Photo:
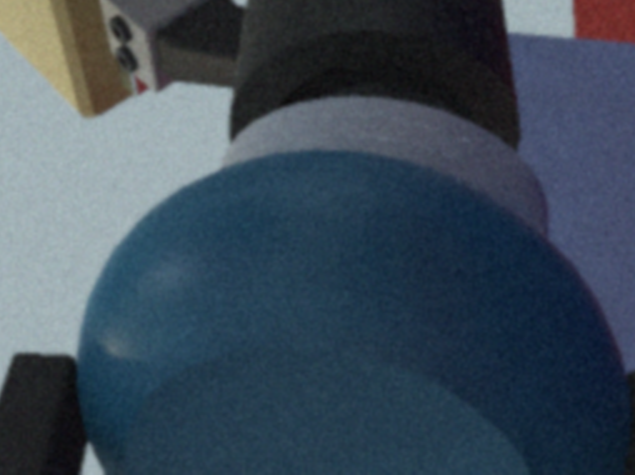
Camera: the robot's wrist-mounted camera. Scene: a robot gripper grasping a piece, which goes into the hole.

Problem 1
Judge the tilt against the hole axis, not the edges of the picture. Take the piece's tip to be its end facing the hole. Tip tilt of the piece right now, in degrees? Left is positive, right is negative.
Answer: -7.1°

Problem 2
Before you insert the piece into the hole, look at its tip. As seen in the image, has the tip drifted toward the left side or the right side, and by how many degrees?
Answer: The right side, 7.1 degrees

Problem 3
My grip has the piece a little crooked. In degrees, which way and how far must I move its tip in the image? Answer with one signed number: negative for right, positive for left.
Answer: 7.1°

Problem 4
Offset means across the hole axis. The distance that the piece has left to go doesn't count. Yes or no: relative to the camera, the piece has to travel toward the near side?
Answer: No

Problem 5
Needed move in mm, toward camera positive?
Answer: -1.4 mm

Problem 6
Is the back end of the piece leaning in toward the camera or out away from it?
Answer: toward

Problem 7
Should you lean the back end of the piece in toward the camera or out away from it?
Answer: away

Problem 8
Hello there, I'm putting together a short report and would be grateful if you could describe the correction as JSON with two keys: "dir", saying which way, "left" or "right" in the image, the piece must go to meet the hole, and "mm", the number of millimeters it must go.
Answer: {"dir": "left", "mm": 1.6}

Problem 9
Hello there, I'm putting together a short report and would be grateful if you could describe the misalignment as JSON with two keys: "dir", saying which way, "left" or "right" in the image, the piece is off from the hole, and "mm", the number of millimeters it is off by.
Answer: {"dir": "right", "mm": 1.6}

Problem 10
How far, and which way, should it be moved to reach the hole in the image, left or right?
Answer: 1.6 mm left
